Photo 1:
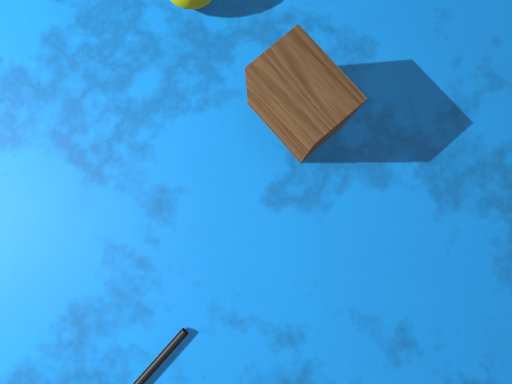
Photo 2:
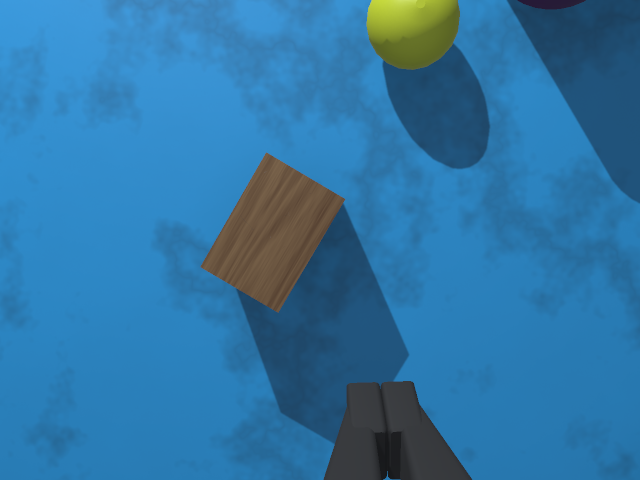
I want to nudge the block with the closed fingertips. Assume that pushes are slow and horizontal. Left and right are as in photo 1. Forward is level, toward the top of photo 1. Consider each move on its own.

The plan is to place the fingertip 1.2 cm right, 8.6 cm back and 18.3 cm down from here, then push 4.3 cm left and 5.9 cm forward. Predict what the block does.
It slides, and turns counterclockwise by about 20° (seen from above).

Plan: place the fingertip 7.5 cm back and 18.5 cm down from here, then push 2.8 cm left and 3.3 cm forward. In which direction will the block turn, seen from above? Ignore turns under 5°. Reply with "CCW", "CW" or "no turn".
no turn

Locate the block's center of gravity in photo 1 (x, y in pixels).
(299, 101)

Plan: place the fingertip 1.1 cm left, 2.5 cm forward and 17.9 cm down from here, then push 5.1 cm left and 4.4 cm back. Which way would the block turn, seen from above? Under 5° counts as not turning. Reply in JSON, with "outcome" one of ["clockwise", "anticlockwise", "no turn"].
{"outcome": "anticlockwise"}

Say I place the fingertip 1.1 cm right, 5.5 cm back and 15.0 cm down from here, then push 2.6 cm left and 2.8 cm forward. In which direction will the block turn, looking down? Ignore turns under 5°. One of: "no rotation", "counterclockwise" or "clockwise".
counterclockwise

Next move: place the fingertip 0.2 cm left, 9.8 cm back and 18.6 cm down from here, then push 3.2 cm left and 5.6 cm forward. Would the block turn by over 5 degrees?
No.
